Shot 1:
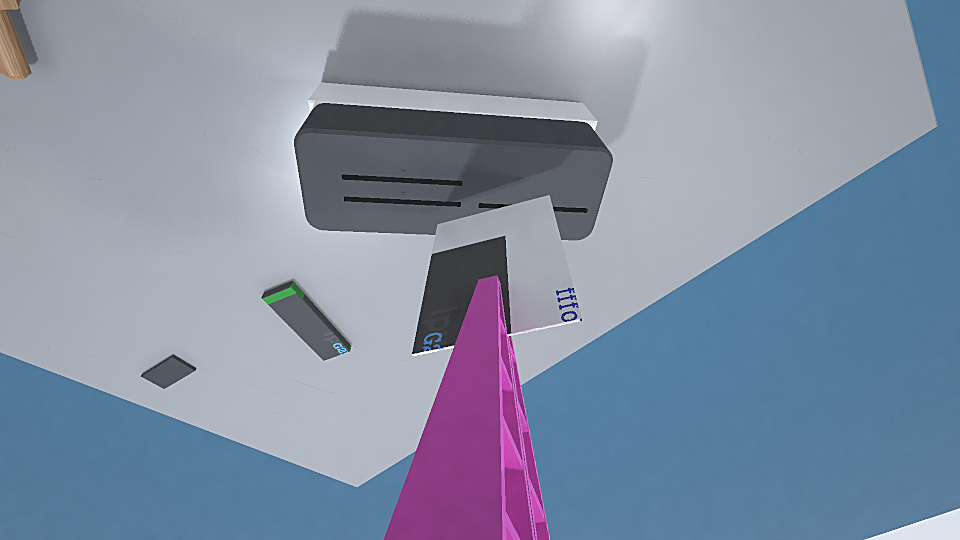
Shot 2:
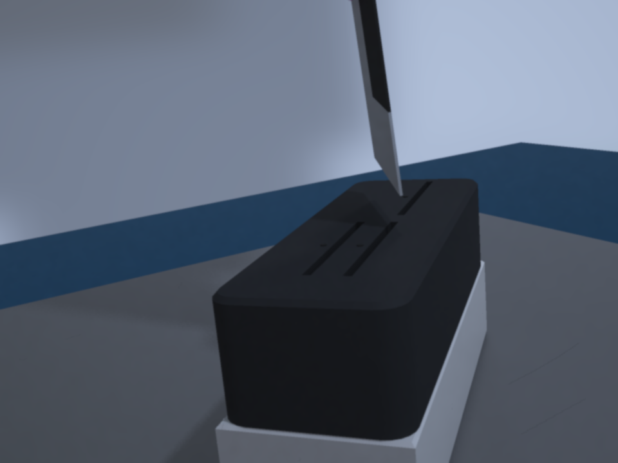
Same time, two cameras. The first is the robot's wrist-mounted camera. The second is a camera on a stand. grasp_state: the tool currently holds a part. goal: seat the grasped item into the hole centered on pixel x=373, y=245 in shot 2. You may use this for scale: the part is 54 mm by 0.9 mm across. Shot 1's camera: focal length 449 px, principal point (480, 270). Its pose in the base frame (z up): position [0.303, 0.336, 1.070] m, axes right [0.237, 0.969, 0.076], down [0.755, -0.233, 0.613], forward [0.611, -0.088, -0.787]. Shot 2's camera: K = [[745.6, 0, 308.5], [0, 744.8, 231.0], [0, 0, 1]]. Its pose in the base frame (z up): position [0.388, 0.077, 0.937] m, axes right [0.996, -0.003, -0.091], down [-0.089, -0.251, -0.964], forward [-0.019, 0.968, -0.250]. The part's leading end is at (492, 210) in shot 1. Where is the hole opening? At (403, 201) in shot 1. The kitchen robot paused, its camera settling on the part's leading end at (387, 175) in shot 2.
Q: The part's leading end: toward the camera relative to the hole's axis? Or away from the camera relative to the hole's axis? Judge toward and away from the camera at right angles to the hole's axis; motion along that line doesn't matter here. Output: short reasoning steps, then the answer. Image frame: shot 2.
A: Shot 2: tip at (387, 175), hole at (373, 245)
Shot 1: tip at (492, 210), hole at (403, 201)
Let g be the gap along the axis, d the offset away from shot 2's camera, and s the offset to the right in shot 2
s ≈ 5.8 mm
In shot 2 it looks 23.9 mm out along the axis: 0.96 g + 0.28 d = 23.9
In shot 1 it looks 40.9 mm across the axis (right is positive): 0.93 d + 0.36 s = 40.9
Solving: g = 12.7 mm, d = 41.7 mm
Final answer: Away
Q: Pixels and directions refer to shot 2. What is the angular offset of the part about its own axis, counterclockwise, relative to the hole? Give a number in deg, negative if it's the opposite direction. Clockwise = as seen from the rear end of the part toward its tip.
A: +22
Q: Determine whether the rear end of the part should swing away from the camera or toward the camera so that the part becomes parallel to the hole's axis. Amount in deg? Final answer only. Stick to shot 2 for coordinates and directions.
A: 5 deg away
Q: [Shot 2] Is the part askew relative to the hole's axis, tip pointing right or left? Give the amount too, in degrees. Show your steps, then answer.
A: Tip at (387, 175)
50 mm back along its center line: (365, 26)
If it were straight, that would be at (377, 24)
The difference has a component of 11.5 px left
At about 3.1 px/mm, that's 11.5 / 3.1 = 3.7 mm
Its rear end leans asin(3.7 / 50) = 4° that way, so its tip points right
Final answer: 4 deg right
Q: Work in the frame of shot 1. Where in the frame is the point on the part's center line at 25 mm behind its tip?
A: (492, 237)
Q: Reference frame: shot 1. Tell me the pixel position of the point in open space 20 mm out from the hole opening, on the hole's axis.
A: (400, 223)
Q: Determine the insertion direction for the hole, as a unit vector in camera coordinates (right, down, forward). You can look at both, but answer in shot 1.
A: [-0.08, -0.61, 0.79]
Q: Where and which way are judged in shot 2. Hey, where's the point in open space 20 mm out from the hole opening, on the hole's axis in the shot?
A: (368, 179)
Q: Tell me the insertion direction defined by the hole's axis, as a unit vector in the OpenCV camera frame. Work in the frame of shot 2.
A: [0.09, 0.96, 0.25]
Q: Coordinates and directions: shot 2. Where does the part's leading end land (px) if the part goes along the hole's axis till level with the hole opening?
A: (389, 211)
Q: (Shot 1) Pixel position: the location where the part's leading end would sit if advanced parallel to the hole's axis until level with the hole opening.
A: (489, 197)
